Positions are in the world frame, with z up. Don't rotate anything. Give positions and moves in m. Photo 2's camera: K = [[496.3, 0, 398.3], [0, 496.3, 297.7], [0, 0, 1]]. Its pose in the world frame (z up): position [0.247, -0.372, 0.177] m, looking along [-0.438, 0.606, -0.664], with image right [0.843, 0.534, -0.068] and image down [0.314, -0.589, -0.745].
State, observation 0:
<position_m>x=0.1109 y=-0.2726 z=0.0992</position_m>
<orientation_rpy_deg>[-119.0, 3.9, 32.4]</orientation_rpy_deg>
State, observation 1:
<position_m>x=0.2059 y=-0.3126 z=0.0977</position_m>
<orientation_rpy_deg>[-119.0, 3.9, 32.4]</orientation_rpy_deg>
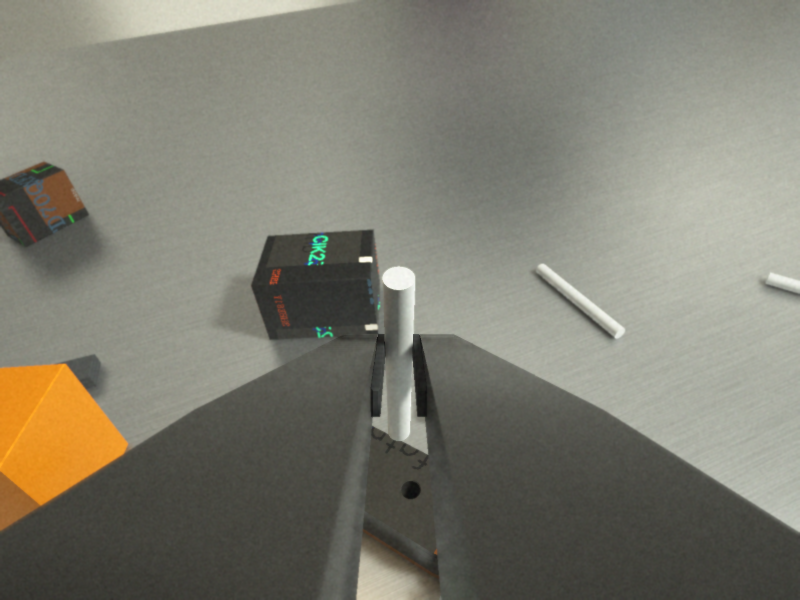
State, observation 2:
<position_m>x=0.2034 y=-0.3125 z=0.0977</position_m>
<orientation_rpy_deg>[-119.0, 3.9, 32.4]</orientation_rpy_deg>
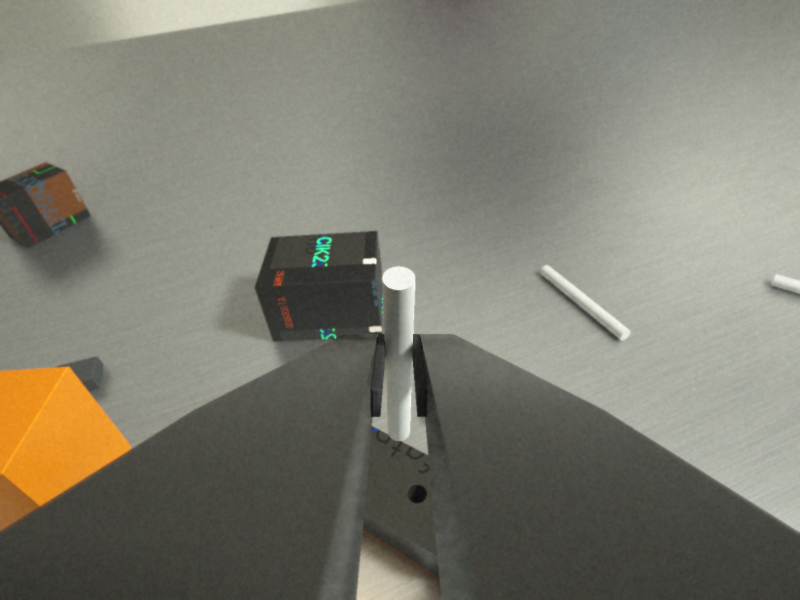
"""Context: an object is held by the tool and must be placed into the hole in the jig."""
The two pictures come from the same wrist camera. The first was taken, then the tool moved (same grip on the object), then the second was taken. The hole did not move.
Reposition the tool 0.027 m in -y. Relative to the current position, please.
x=0.0000 y=-0.0270 z=0.0000

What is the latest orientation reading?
[-119.0, 3.9, 32.4]
